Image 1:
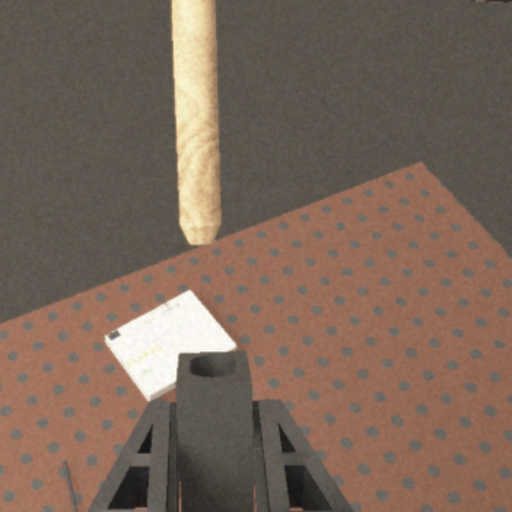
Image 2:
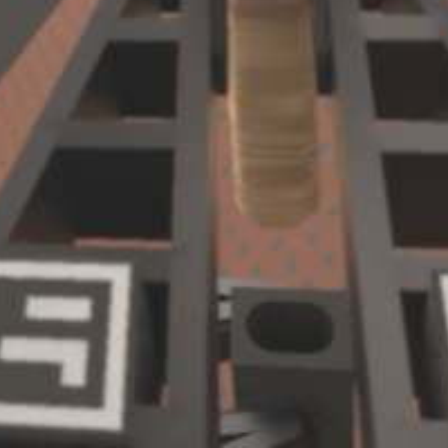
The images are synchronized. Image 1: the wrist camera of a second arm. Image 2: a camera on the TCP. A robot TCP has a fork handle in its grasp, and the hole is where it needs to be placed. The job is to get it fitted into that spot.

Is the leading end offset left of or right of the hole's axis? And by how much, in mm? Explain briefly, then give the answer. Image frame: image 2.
Leading end at (278, 216), hole at (290, 326)
Gap along the axis ≈ 27.3 mm
Pushed straight in, it lands at (283, 318)
Its miss has a component of 5.9 px left
Scale that way ≈ 5.75 px/mm
Offset = 5.9 / 5.75 = 1.0 mm
Answer: Left, 1.0 mm
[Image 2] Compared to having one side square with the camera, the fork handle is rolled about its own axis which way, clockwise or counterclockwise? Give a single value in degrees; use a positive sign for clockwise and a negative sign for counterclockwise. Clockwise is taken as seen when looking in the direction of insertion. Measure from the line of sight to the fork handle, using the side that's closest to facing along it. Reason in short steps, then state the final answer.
Across its leading end, its midline runs from (254, 215) to (303, 217)
Square to the camera, that would run from (254, 215) to (303, 216)
So it's rolled about 1° clockwise
Answer: 1
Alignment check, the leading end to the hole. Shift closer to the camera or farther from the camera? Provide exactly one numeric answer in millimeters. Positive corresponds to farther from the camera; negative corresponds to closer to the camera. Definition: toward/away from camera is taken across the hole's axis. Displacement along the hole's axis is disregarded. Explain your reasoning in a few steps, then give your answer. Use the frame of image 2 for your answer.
Image 2: leading end at (278, 216), hole at (290, 326)
Image 1: leading end at (201, 241), hole at (212, 365)
Let g be the gap along the axis, d the offset away from image 2's camera, and s the offset to the right in image 2
s ≈ -1.0 mm
In image 2 it looks 16.7 mm out along the axis: 0.57 g + 0.82 d = 16.7
In image 1 it looks 25.7 mm out along the axis: 0.95 g + 0.31 s = 25.7
Solving: g = 27.4 mm, d = 1.3 mm
Answer: -1.3
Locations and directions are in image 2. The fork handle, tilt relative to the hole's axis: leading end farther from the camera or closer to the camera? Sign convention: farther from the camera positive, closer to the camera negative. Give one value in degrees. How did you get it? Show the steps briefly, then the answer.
If it were straight, the fork handle would be seen about 39° from end-on
It's seen about 39° from end-on
Its rear end leans 39 - 39 = 0°
Answer: 0
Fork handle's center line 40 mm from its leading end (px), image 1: (194, 36)
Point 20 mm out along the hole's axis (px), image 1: (209, 274)
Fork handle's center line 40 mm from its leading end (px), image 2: (270, 38)
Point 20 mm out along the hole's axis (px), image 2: (286, 252)
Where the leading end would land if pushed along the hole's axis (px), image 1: (205, 367)
